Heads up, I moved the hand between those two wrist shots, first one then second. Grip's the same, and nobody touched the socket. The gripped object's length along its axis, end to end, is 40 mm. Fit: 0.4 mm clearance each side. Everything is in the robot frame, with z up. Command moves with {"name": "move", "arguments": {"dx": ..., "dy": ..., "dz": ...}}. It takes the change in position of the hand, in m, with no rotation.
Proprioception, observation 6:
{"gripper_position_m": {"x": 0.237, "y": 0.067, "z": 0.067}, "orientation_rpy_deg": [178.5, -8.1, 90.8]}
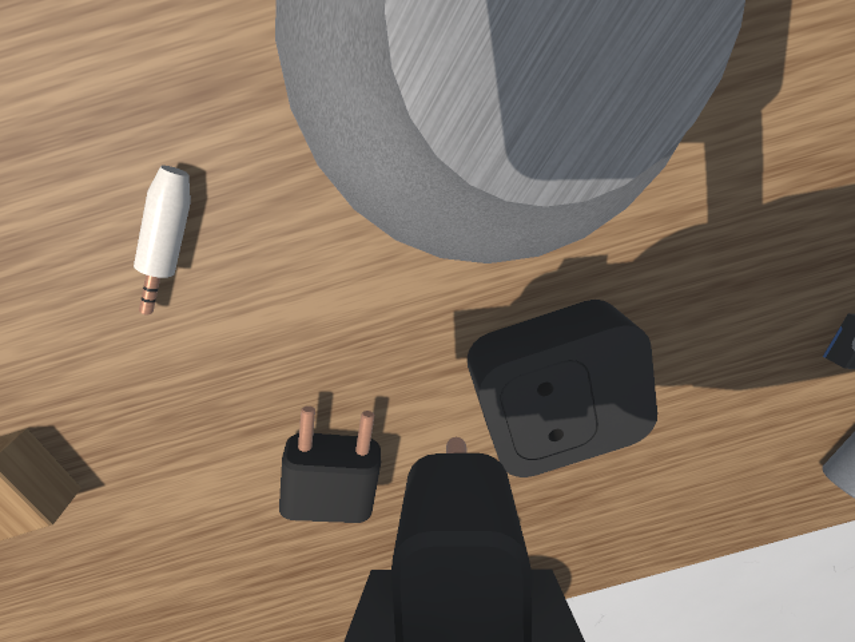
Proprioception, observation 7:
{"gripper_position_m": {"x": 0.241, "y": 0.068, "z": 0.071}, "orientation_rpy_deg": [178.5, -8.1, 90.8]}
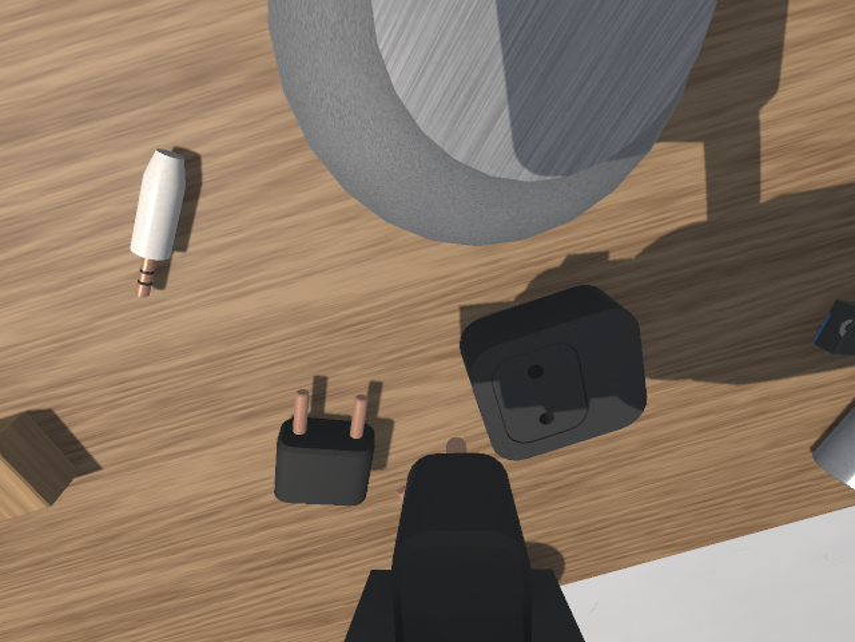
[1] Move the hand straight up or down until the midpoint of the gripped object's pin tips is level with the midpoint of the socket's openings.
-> {"name": "move", "arguments": {"dx": 0.000, "dy": 0.000, "dz": -0.040}}
